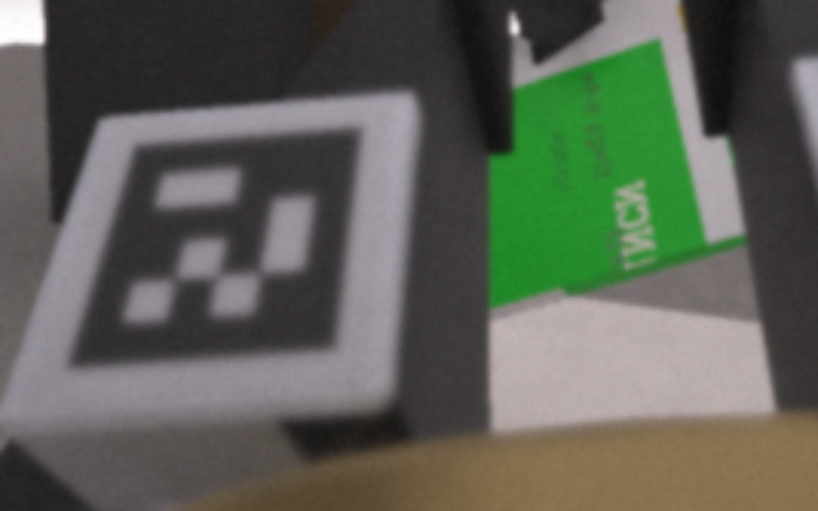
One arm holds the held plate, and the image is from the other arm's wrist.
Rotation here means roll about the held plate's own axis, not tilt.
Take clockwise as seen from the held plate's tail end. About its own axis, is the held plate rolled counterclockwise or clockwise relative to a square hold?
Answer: counterclockwise
